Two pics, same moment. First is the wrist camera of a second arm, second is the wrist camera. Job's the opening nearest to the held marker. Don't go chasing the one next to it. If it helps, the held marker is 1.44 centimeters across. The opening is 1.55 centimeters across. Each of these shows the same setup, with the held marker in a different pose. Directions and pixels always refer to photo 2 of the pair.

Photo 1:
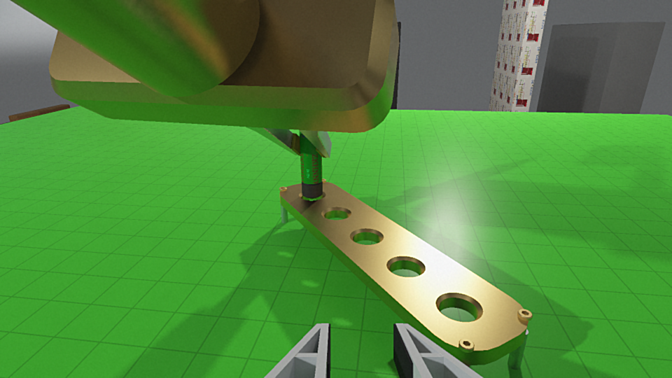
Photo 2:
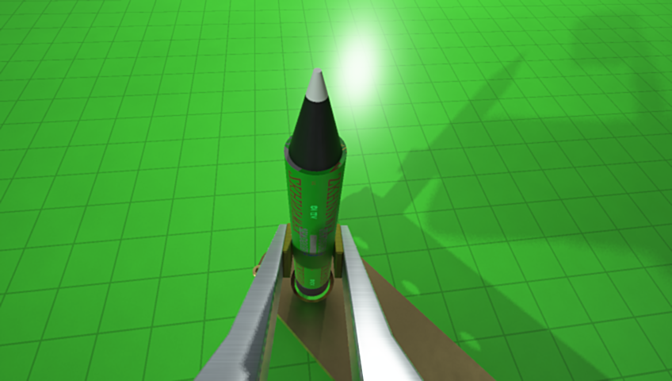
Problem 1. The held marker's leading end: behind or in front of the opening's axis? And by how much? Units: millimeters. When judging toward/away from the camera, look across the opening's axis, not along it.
0 mm
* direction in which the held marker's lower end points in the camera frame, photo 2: [-0.05, 0.59, 0.81]
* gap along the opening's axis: 0 mm

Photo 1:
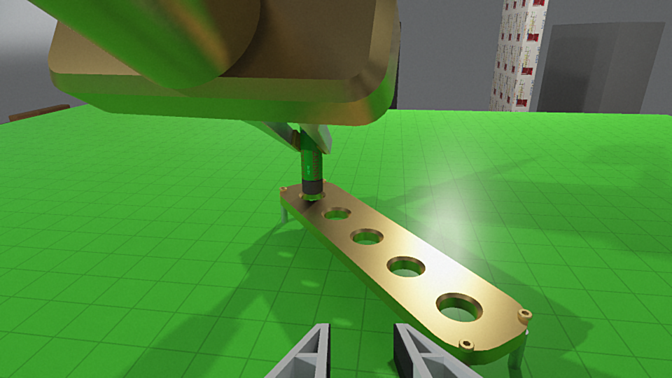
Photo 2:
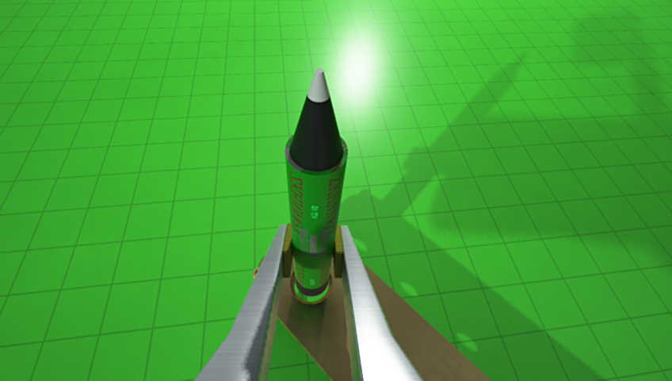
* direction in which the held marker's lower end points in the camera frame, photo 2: [-0.06, 0.59, 0.81]
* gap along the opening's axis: 3 mm

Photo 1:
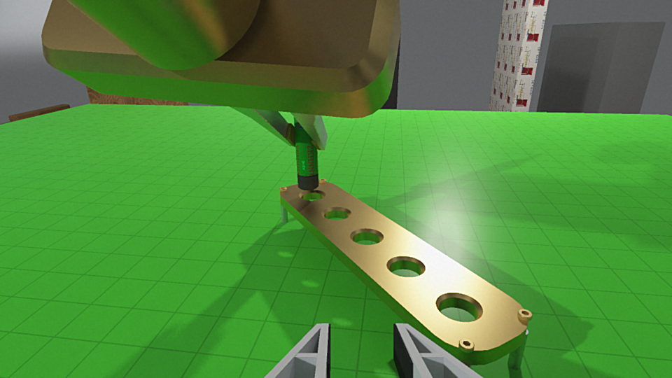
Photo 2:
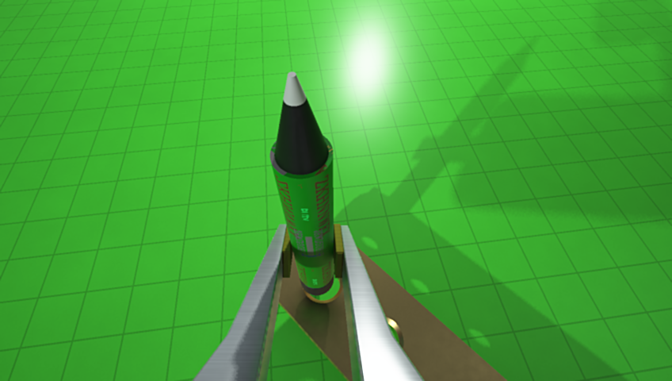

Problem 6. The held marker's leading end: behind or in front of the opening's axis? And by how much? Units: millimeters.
1 mm in front
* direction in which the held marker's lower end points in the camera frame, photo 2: [0.01, 0.58, 0.82]
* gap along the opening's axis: 6 mm

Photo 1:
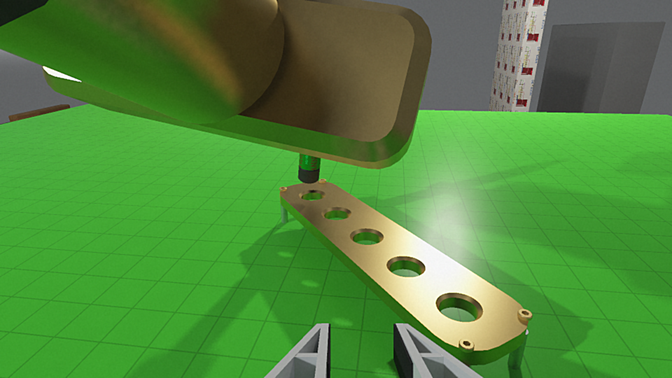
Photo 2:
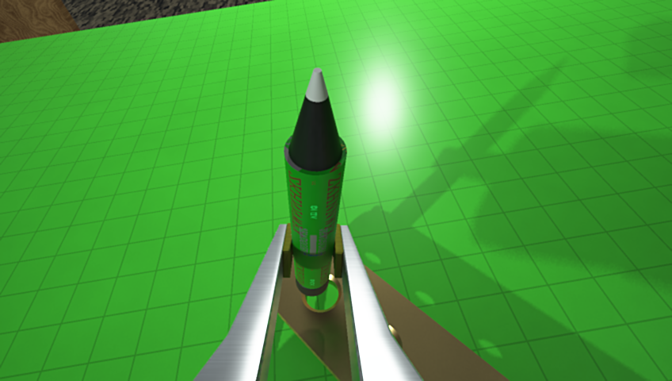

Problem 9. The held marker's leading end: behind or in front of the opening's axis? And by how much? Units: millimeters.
1 mm behind
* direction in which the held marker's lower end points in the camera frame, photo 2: [-0.05, 0.59, 0.81]
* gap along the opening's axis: 12 mm

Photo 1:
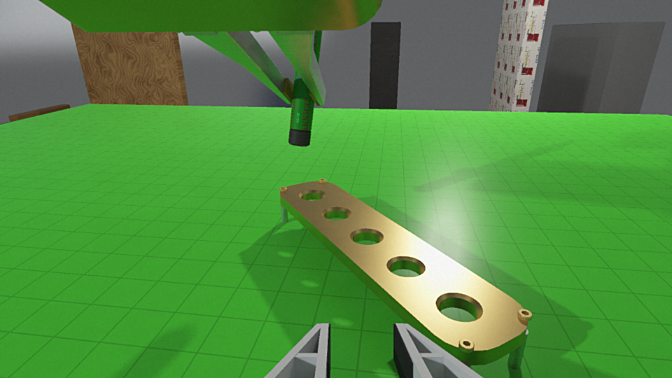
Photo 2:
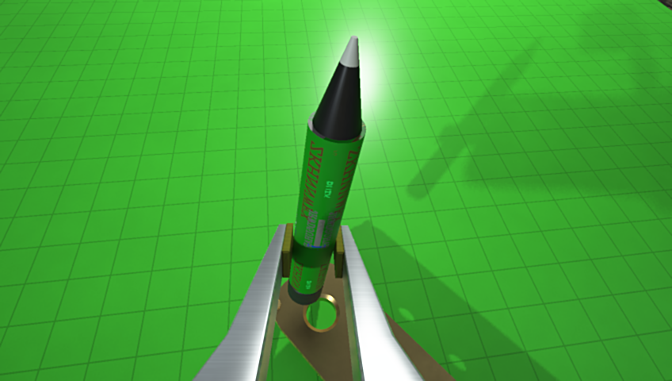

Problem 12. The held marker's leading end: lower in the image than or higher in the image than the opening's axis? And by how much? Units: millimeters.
0 mm
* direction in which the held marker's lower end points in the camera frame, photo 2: [-0.15, 0.70, 0.70]
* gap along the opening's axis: 35 mm

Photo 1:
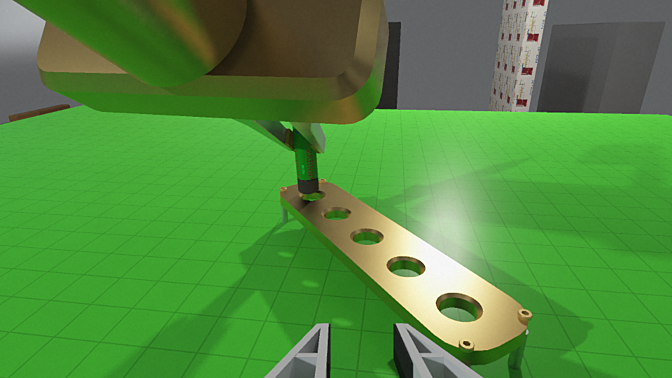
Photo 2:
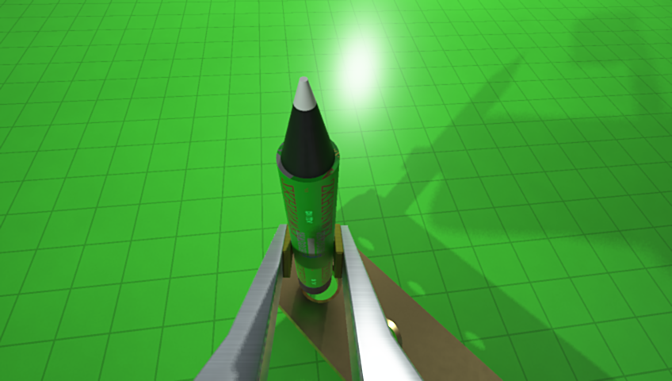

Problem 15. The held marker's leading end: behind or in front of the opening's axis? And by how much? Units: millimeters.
0 mm
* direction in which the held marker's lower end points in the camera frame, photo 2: [-0.02, 0.57, 0.82]
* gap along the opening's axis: 3 mm
